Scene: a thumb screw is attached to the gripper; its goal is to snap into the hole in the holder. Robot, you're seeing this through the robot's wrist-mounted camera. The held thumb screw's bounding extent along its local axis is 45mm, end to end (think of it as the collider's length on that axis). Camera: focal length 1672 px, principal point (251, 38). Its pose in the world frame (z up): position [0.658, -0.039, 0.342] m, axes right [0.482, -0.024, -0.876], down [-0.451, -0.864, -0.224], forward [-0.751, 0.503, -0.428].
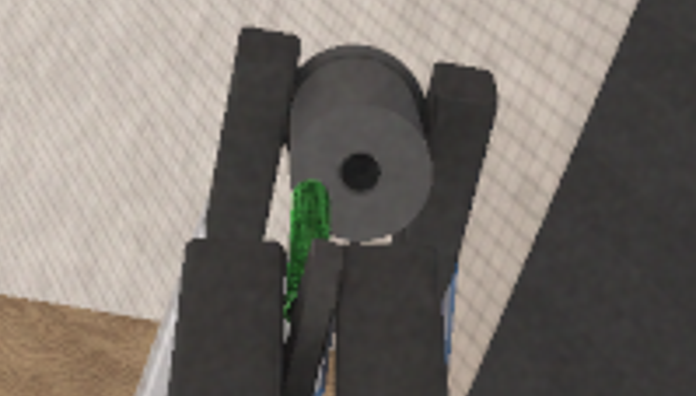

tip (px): (310, 196)
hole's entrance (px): (360, 173)
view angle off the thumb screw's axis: 17°
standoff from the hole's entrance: 26.4 mm
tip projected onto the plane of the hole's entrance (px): (308, 129)
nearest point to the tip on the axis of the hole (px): (370, 246)
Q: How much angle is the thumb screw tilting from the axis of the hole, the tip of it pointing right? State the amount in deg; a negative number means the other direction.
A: 1
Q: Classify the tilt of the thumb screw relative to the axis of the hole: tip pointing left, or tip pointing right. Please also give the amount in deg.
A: right, 1°
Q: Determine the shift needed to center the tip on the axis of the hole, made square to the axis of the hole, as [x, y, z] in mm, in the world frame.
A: [-0.1, -4.3, -7.1]
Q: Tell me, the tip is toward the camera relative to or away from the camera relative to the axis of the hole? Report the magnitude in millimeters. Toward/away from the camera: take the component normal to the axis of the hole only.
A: toward, 6.0 mm
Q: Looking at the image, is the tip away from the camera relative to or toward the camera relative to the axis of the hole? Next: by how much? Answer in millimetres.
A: toward, 6.0 mm
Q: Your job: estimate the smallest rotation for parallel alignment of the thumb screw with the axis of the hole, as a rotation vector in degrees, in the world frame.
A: [1, 1, 0]
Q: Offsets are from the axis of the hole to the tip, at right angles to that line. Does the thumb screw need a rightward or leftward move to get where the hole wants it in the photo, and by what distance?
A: Rightward, 5.8 mm
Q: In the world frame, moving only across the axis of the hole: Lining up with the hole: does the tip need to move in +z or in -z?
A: -z
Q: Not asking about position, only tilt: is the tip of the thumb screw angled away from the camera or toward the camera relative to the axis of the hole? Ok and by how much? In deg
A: away, 1°
